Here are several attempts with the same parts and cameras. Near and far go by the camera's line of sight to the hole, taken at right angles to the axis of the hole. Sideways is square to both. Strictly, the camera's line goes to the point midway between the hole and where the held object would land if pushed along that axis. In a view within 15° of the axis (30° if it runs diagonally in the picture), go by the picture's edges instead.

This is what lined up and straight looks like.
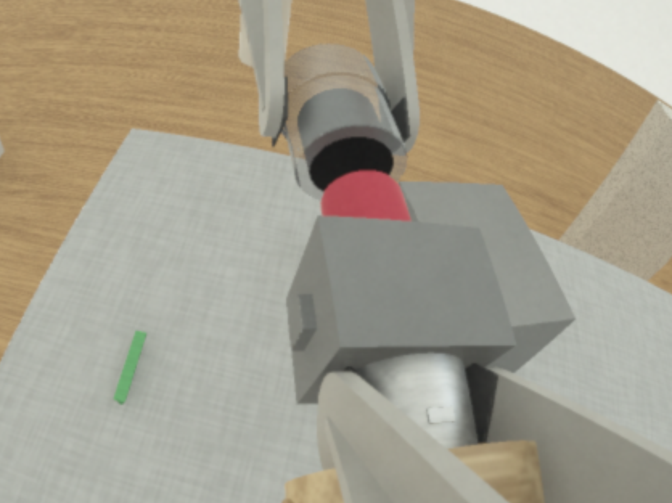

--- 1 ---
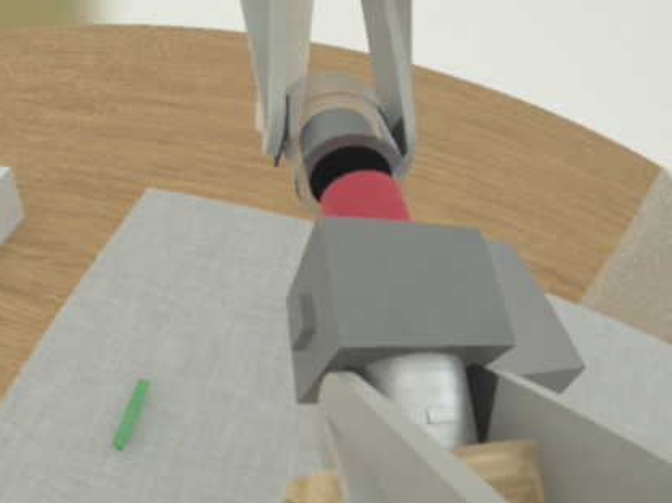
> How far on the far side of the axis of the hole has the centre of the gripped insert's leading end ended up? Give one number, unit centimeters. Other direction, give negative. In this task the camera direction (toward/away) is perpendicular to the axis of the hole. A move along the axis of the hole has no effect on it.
-0.3
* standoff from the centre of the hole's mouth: 1.1 cm

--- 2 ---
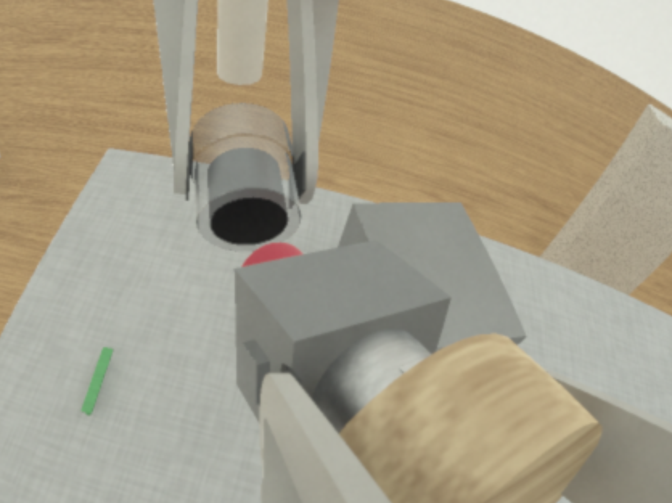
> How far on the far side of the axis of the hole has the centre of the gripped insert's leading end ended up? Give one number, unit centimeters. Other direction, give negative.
0.2
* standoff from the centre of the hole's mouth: 2.0 cm

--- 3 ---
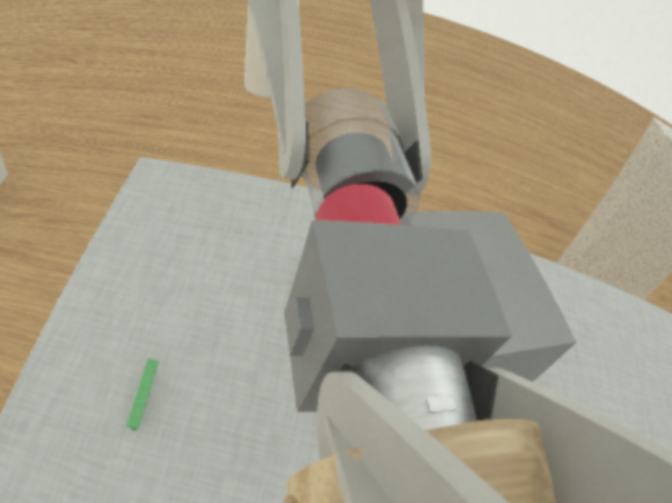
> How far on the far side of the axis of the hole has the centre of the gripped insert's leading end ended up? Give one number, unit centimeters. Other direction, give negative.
-0.9
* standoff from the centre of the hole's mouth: 0.7 cm
